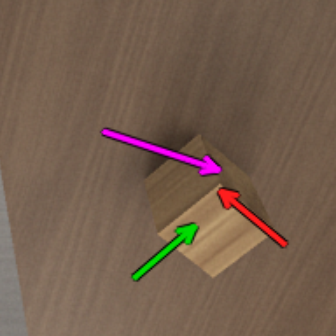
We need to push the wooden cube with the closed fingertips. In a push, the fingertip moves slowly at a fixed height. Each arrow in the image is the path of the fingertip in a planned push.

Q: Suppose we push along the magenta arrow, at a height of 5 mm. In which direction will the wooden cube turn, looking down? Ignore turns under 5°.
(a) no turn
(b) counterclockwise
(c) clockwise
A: c
